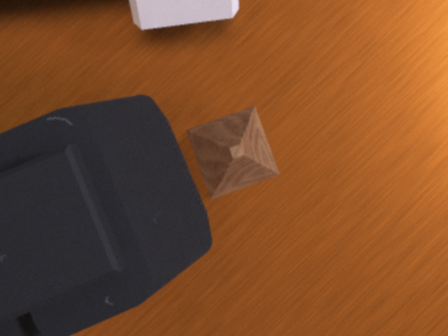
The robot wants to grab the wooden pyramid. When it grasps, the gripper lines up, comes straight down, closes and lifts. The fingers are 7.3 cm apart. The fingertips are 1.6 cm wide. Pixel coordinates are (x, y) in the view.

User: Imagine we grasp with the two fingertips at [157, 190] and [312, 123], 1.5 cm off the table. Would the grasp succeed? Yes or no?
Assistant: Yes
